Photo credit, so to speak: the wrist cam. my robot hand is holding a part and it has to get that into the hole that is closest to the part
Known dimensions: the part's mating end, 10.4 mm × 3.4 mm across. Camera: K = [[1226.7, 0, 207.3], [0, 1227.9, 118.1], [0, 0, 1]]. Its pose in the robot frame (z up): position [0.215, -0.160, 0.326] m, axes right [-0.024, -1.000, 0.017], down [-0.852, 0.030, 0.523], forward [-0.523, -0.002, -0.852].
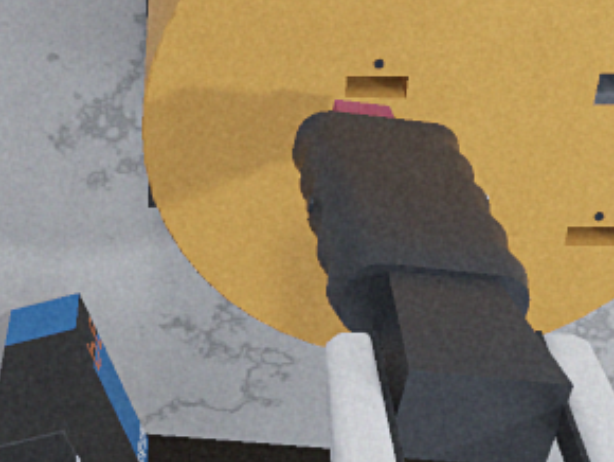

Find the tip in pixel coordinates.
(359, 110)
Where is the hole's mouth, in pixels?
(376, 87)
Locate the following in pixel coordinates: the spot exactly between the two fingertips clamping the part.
(454, 346)
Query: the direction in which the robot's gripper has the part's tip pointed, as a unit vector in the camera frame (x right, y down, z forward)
[-0.06, -0.45, 0.89]
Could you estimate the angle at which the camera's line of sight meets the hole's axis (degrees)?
31 deg
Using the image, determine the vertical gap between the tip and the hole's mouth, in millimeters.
11 mm
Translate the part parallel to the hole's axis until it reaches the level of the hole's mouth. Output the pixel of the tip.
(352, 79)
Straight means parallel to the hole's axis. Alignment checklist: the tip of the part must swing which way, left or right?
right
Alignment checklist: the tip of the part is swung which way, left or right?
left
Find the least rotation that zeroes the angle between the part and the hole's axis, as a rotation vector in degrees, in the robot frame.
[-2, -5, 0]
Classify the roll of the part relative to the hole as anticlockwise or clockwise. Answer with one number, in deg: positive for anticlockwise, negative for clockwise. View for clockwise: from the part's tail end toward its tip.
-8
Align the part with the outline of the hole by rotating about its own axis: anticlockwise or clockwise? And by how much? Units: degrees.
Anticlockwise, 8 deg
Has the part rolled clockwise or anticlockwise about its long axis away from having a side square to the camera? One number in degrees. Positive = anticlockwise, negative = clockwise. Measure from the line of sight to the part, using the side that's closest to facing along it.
-31
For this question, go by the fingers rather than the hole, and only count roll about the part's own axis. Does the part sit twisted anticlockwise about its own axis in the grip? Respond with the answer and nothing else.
No
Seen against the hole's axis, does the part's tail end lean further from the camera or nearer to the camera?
Nearer
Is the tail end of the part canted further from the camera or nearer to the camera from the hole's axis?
Nearer
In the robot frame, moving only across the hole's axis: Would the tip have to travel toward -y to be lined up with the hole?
Yes
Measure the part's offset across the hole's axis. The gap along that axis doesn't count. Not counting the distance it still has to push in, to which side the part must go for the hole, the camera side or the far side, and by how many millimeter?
To the far side, 3 mm.
